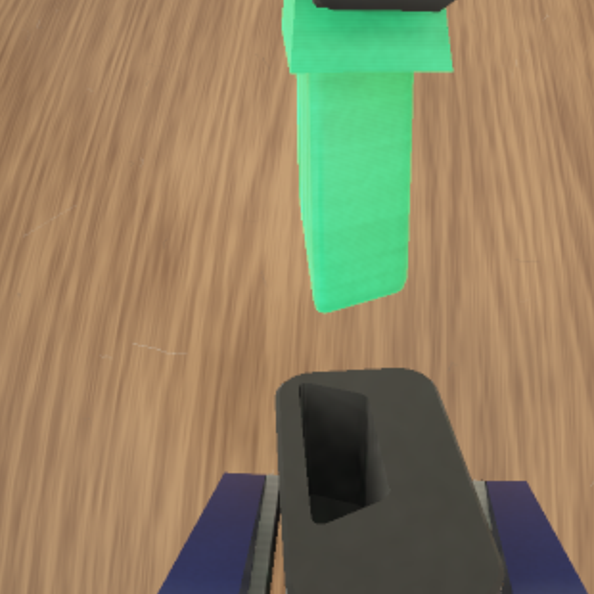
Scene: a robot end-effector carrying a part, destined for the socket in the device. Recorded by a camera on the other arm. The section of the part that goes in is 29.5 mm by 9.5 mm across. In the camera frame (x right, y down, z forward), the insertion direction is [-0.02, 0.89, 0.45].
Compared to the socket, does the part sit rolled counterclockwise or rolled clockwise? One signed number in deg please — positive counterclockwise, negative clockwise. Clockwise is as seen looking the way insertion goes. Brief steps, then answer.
Across its tip, its midline runs from (307, 251) to (389, 248)
Matched to the socket, that would run from (307, 251) to (389, 248)
So it's rolled about 0°
Final answer: 0

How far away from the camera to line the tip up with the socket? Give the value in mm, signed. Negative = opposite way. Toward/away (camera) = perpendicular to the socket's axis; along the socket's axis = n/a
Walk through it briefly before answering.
Tip at (348, 250), socket at (341, 443)
Gap along the axis ≈ 29.3 mm
Pushed straight in, it lands at (347, 457)
Its miss has a component of 14.0 px toward the camera
Scale that way ≈ 4.77 px/mm
Offset = 14.0 / 4.77 = 2.9 mm
Final answer: 2.9

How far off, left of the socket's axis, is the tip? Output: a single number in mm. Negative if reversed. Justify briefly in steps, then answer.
Tip at (348, 250), socket at (341, 443)
Gap along the axis ≈ 29.3 mm
Pushed straight in, it lands at (347, 457)
Its miss has a component of 6.0 px right
Scale that way ≈ 7.6 px/mm
Offset = 6.0 / 7.6 = 0.8 mm
Final answer: -0.8

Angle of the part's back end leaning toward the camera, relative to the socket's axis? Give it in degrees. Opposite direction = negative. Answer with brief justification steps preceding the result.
Tip at (348, 250)
20 mm back along its center line: (348, 68)
If it were straight, that would be at (350, 68)
The difference has a component of 0.2 px toward the camera
At about 1.55 px/mm, that's 0.2 / 1.55 = 0.1 mm
Its back end leans asin(0.1 / 20) = 0° that way
Final answer: 0
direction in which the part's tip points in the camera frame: [-0.01, 0.89, 0.46]
